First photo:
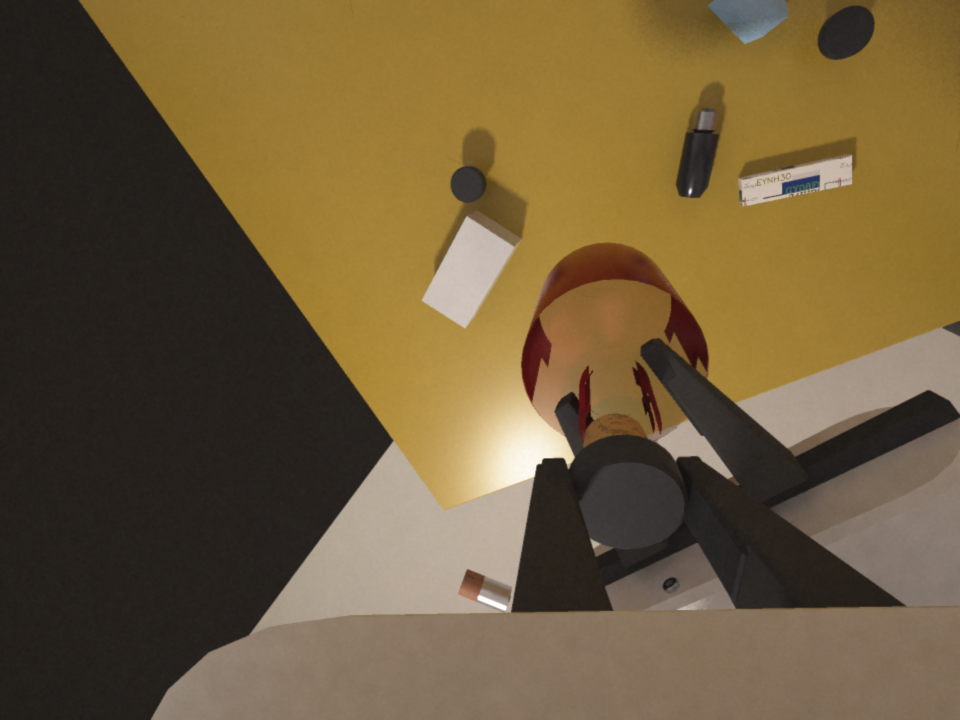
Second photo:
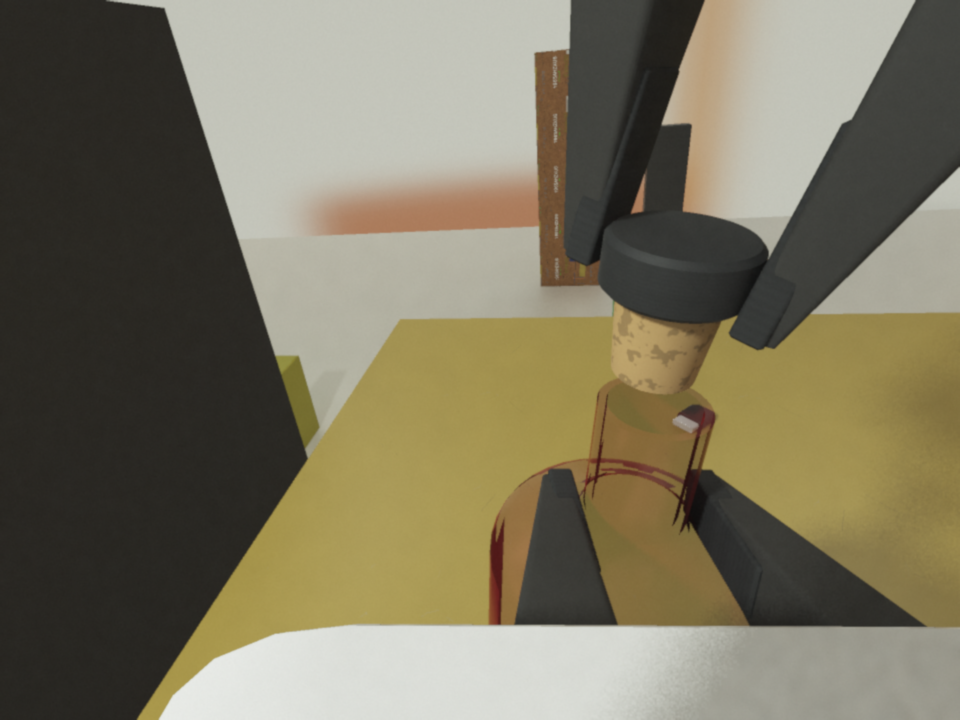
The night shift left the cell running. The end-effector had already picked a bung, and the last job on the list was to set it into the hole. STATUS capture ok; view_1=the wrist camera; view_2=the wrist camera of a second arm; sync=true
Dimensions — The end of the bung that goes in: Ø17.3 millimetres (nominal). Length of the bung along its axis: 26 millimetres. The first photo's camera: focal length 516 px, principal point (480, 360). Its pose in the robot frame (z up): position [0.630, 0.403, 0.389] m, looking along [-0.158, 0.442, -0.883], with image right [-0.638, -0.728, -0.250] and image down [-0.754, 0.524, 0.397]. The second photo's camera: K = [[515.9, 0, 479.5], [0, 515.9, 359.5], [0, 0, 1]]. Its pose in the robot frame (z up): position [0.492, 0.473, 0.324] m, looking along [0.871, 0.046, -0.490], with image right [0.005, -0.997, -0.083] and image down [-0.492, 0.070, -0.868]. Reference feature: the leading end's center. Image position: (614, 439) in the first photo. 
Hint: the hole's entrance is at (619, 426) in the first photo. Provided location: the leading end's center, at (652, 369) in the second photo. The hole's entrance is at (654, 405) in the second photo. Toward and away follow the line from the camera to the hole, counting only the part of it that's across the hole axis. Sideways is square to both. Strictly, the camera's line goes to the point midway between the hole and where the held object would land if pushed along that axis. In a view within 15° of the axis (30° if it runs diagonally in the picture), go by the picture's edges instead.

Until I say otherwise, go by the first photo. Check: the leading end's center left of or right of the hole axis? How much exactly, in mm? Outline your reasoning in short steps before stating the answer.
Leading end at (614, 439), hole at (619, 426)
Gap along the axis ≈ 7.2 mm
Pushed straight in, it lands at (612, 425)
Its miss has a component of 6.6 px left
Scale that way ≈ 3.92 px/mm
Offset = 6.6 / 3.92 = 1.7 mm
Final answer: Left, 1.7 mm

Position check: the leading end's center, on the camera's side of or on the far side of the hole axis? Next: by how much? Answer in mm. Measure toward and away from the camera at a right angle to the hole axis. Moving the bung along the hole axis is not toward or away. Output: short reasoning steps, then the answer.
The first photo: leading end at (614, 439), hole at (619, 426)
The second photo: leading end at (652, 369), hole at (654, 405)
Let g be the gap along the axis, d the offset away from the first photo's camera, and s the offset to the right in the first photo
s ≈ -1.7 mm
In the first photo it looks 3.1 mm out along the axis: 0.47 g + 0.88 d + 0.01 s = 3.1
In the second photo it looks 6.3 mm out along the axis: 0.84 g - 0.54 d - 0.07 s = 6.3
Solving: g = 7.2 mm, d = -0.3 mm
Final answer: Camera's side, 0.3 mm

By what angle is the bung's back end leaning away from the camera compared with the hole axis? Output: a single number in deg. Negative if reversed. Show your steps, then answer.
If it were straight, the bung would be seen about 30° from end-on
It's seen about 33° from end-on
Its back end leans 33 - 30 = 3° away from the camera, so its leading end points towards the camera
Final answer: +3

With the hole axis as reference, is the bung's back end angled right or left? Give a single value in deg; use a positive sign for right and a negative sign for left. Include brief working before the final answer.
Leading end at (614, 439)
20 mm back along its center line: (624, 490)
If it were straight, that would be at (619, 485)
The difference has a component of 4.1 px right
At about 4.79 px/mm, that's 4.1 / 4.79 = 0.9 mm
Its back end leans asin(0.9 / 20) = 3° that way, so its leading end points left
Final answer: +3
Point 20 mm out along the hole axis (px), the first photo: (625, 468)
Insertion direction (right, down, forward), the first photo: [0.18, -0.36, 0.92]
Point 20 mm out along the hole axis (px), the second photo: (674, 307)
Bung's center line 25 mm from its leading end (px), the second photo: (684, 237)
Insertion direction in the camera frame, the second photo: [0.00, 0.87, 0.50]
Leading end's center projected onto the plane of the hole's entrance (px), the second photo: (646, 401)

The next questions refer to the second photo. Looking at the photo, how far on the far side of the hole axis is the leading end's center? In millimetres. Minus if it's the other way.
+0.6
